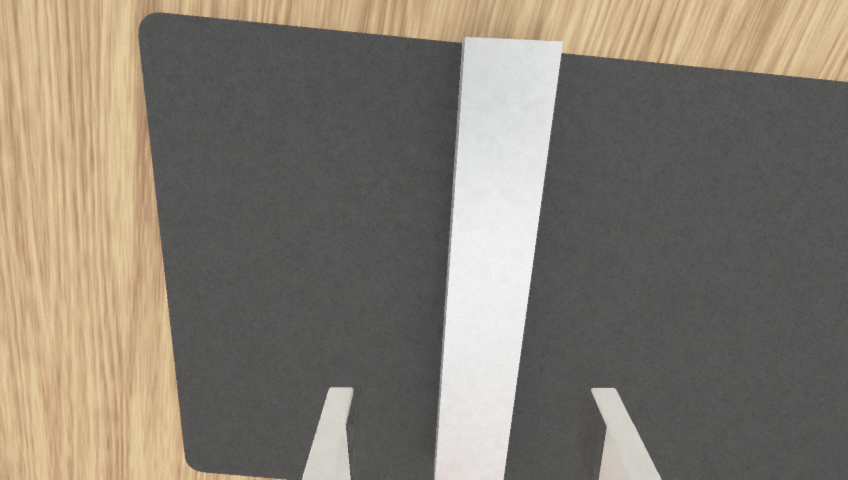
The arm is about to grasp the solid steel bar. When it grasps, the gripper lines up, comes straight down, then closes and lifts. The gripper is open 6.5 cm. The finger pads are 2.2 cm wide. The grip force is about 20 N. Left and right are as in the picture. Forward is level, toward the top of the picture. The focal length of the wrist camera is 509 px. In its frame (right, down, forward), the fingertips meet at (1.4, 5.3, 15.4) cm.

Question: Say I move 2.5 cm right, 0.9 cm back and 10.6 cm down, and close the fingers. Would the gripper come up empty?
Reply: No
